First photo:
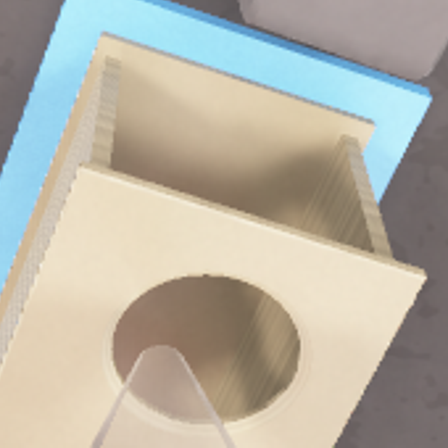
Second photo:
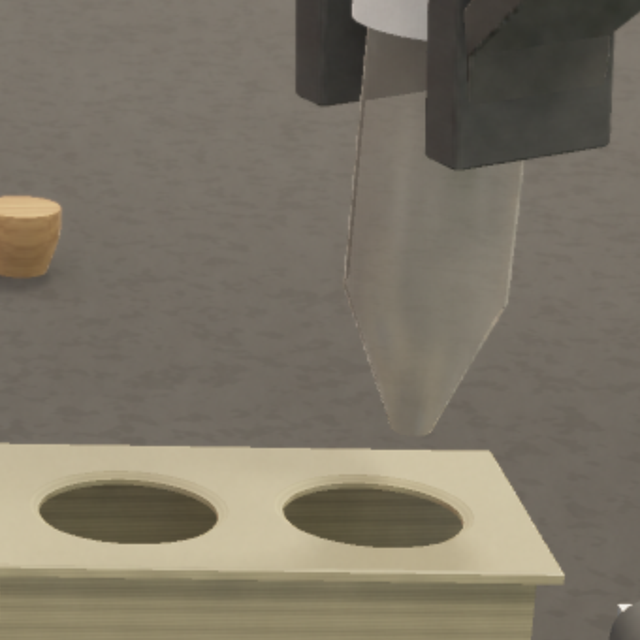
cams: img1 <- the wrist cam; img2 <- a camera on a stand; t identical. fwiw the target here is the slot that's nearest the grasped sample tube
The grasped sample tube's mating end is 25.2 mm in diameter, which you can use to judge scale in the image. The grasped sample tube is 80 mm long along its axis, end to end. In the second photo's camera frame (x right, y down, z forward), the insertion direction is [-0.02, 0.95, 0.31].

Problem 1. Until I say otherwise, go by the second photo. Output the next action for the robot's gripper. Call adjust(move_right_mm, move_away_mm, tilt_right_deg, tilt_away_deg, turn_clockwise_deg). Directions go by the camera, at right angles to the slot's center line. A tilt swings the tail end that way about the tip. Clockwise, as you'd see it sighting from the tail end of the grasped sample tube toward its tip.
adjust(-4.8, -10.4, -1, 2, 0)

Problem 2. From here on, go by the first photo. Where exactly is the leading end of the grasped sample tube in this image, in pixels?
x=160, y=363

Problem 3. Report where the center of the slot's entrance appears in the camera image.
x=206, y=357

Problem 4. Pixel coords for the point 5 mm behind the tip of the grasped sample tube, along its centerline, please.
x=161, y=397

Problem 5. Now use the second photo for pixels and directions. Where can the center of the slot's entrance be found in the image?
x=373, y=509

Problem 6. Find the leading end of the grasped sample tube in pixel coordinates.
x=411, y=428

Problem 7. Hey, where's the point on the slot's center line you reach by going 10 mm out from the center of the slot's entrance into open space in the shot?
x=377, y=449

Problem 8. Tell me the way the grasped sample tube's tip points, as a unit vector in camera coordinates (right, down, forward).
[-0.04, 0.94, 0.34]

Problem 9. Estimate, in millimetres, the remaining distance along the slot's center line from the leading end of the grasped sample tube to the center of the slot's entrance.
10 mm

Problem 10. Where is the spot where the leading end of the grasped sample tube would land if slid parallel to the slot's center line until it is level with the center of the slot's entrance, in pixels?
x=406, y=488

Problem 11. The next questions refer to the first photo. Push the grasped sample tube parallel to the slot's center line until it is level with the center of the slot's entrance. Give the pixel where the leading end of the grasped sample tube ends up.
x=162, y=303

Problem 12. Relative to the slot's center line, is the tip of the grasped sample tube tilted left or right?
Left
